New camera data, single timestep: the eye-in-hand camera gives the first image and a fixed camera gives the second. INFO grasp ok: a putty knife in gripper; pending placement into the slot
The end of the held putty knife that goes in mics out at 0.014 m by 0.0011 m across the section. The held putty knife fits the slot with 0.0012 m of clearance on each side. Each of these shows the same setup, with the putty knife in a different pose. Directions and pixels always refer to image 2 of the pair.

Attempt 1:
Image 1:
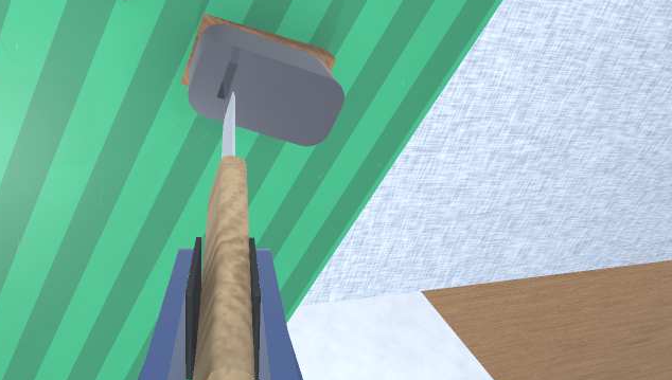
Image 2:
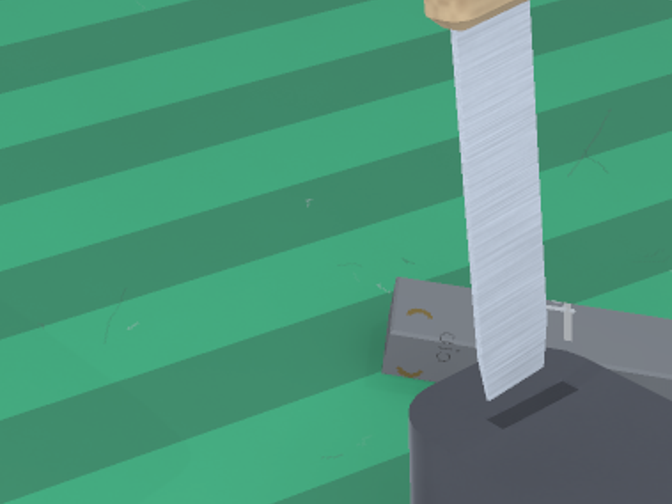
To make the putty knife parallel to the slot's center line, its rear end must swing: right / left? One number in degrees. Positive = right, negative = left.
+4
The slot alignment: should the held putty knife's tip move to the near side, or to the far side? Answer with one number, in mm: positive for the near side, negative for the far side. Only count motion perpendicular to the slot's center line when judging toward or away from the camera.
-7
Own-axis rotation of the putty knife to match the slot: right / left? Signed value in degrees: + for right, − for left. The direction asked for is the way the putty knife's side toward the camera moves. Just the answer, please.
-3
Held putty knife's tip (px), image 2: (515, 383)

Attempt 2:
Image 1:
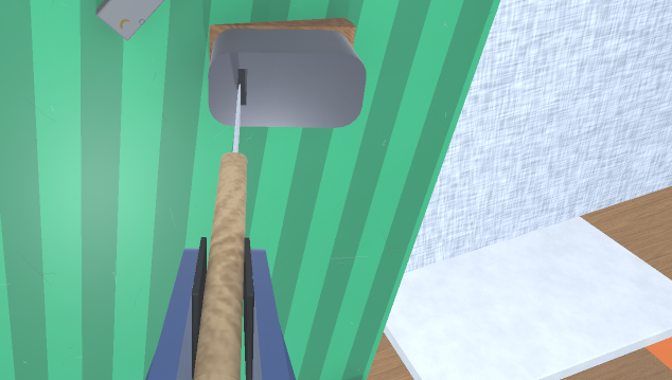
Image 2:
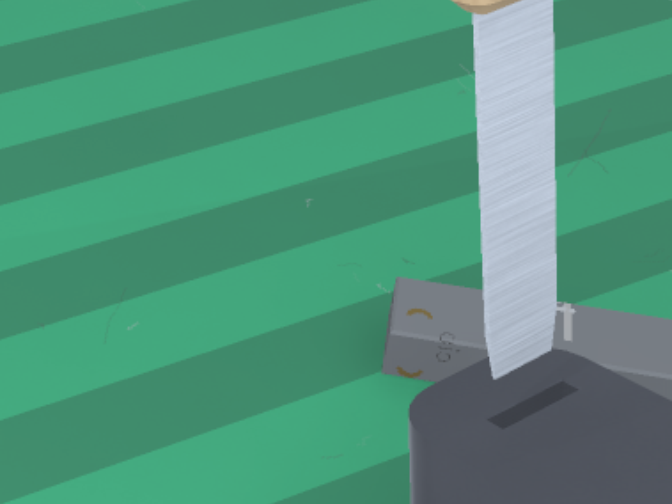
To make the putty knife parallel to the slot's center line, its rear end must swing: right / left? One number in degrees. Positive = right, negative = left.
+2
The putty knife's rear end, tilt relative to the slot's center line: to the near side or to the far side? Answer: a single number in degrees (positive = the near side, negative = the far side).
0
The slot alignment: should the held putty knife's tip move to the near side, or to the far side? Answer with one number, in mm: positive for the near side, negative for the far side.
0
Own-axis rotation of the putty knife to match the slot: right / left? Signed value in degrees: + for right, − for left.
0
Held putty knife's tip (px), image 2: (522, 363)
